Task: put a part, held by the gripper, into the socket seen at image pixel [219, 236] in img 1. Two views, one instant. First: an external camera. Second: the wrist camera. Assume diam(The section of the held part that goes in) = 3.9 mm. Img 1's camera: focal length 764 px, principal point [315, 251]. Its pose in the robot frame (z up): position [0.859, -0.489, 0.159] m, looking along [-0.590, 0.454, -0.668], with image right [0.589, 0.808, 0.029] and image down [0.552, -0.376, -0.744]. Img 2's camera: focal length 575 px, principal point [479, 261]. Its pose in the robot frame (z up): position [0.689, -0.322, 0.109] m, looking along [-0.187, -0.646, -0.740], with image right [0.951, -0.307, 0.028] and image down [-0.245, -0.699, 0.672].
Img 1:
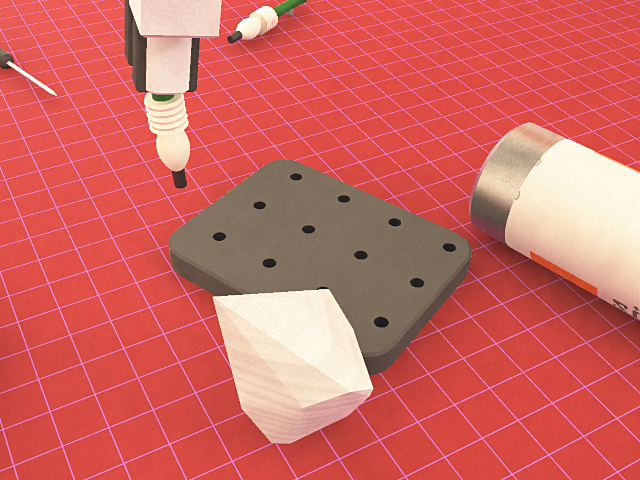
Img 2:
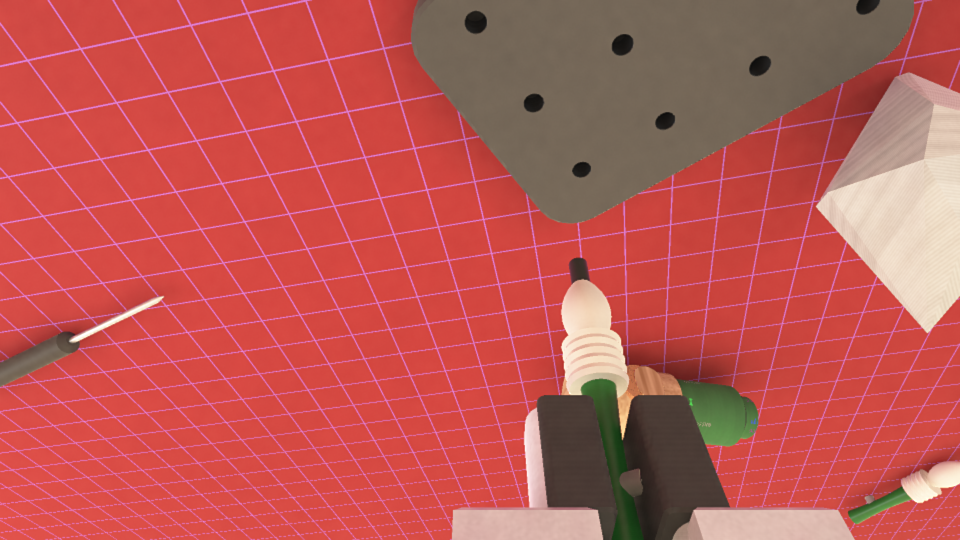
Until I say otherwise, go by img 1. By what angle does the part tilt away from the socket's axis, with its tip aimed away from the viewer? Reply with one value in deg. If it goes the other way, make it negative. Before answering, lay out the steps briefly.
Tip at [180, 185]
30 mm back along its center line: [163, 98]
If it were straight, that would be at [171, 98]
The difference has a component of 1.0 px away from the viewer
At about 1.85 px/mm, that's 1.0 / 1.85 = 0.5 mm
Its back end leans asin(0.5 / 30) = 1° that way, so its tip points toward the viewer
=> -1
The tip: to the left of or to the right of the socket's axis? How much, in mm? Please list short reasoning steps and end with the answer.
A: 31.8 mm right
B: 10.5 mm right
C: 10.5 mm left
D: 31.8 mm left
Tip at [180, 185], socket at [219, 236]
Gap along the axis ≈ 20.7 mm
Pushed straight in, it lands at [186, 236]
Its miss has a component of 32.8 px to the left
Scale that way ≈ 3.12 px/mm
Offset = 32.8 / 3.12 = 10.5 mm
=> C
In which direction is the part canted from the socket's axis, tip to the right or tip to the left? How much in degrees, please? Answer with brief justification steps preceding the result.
Tip at [180, 185]
30 mm back along its center line: [163, 98]
If it were straight, that would be at [171, 98]
The difference has a component of 7.5 px to the left
At about 3.64 px/mm, that's 7.5 / 3.64 = 2.1 mm
Its back end leans asin(2.1 / 30) = 4° that way, so its tip points to the right
=> 4 degrees right
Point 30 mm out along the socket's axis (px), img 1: [213, 160]
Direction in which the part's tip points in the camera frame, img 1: [0.04, 0.75, 0.66]
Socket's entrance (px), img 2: [581, 169]
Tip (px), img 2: [577, 263]
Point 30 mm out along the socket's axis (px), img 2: [606, 256]
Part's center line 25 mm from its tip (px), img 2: [593, 360]
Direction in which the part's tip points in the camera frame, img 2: [0.00, -0.72, 0.70]
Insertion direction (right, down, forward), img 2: [-0.03, -0.67, 0.74]
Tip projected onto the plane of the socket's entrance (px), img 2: [564, 205]
